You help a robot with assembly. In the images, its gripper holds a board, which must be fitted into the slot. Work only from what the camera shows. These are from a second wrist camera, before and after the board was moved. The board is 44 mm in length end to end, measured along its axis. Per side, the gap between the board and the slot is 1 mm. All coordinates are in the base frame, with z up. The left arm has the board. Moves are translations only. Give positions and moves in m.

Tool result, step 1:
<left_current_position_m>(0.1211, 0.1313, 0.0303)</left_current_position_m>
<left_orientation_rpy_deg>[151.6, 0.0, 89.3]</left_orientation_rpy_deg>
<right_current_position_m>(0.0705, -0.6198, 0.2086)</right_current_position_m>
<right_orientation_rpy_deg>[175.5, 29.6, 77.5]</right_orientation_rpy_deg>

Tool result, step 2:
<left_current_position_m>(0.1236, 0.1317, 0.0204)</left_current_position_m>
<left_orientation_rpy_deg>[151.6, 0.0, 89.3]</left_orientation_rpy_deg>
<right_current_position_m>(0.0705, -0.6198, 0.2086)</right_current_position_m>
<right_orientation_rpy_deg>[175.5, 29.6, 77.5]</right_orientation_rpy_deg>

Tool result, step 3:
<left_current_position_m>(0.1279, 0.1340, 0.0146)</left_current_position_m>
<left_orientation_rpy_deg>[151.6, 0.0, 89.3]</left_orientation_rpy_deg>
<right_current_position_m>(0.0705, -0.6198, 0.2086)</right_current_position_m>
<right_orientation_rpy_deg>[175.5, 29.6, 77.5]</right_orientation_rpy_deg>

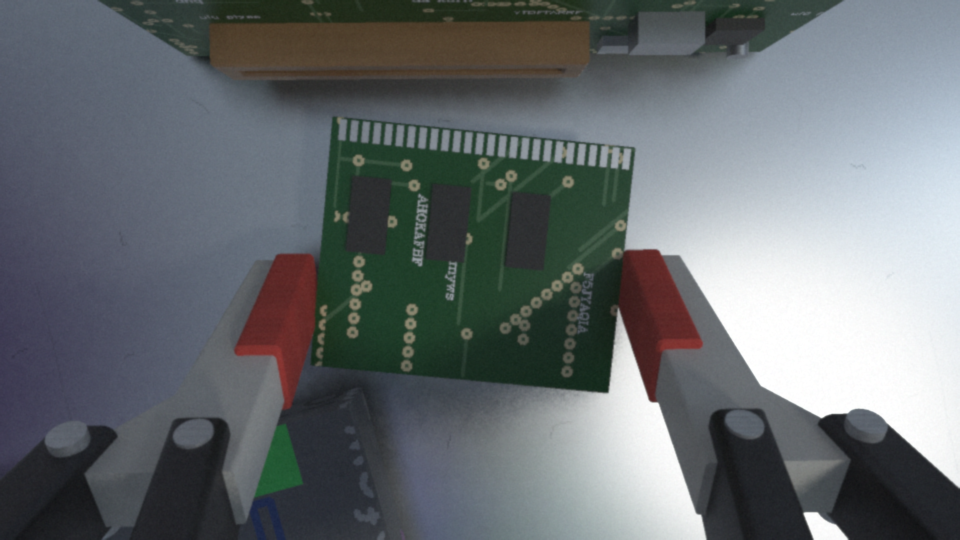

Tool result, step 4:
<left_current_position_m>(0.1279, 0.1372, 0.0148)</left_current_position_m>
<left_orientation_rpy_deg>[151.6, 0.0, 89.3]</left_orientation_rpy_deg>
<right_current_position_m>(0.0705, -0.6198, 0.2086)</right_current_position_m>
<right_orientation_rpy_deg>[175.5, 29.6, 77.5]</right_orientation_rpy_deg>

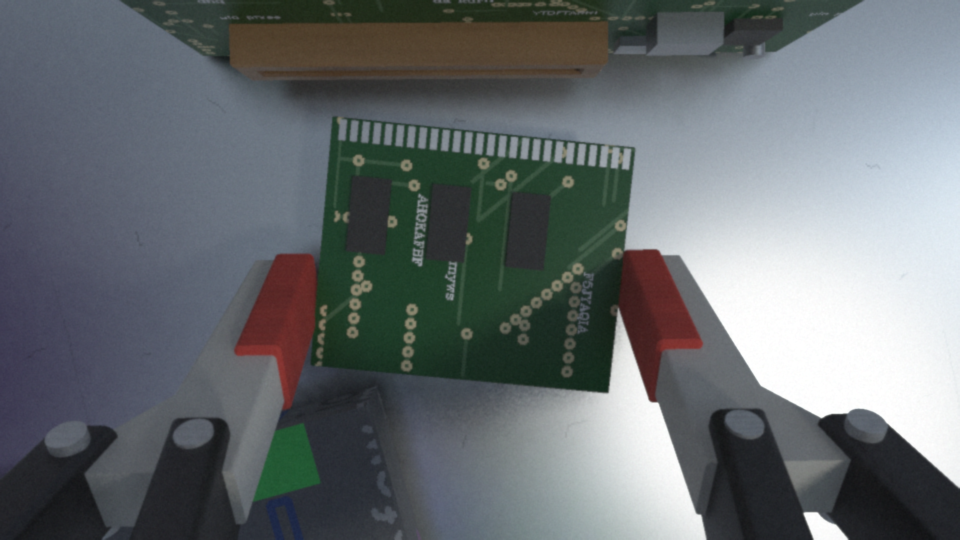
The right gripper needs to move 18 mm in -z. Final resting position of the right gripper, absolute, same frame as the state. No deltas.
(0.0705, -0.6198, 0.1906)
